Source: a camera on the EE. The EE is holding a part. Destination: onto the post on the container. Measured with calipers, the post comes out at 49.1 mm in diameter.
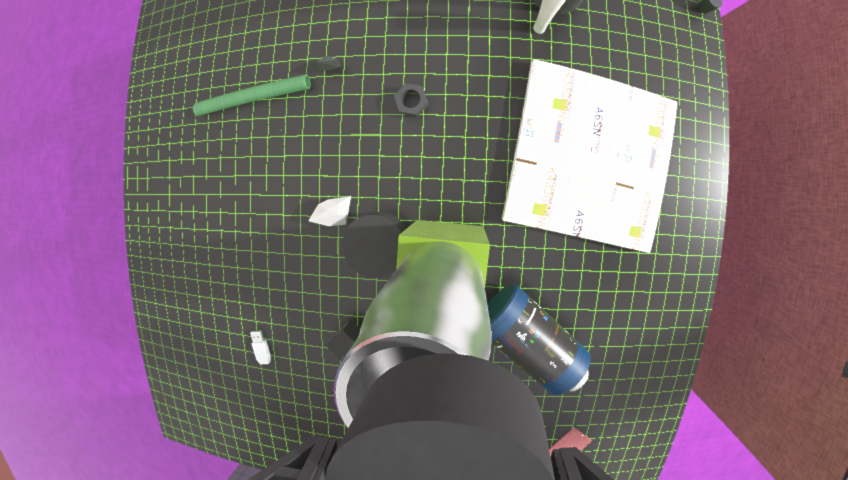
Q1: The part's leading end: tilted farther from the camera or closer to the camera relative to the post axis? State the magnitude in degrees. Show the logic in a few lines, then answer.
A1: If it were straight, the part would be seen about 37° from end-on
It's seen about 39° from end-on
Its rear end leans 39 - 37 = 2° farther from the camera, so its leading end points closer to the camera
Answer: Closer, 2 degrees
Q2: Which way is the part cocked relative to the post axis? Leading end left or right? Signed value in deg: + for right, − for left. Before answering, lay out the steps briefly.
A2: Leading end at x=450, y=432
10 mm back along its center line: x=446, y=454
If it were straight, that would be at x=448, y=454
The difference has a component of 1.4 px left
At about 3.71 px/mm, that's 1.4 / 3.71 = 0.4 mm
Its rear end leans asin(0.4 / 10) = 2° that way, so its leading end points right
Answer: +2
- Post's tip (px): x=409, y=404
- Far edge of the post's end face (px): x=401, y=459
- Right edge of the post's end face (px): x=484, y=415
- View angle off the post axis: 34 degrees
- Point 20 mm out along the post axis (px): x=398, y=443
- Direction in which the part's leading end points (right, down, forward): [0.14, -0.17, 0.98]
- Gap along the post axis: 8.5 mm
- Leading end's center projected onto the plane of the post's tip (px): x=451, y=417
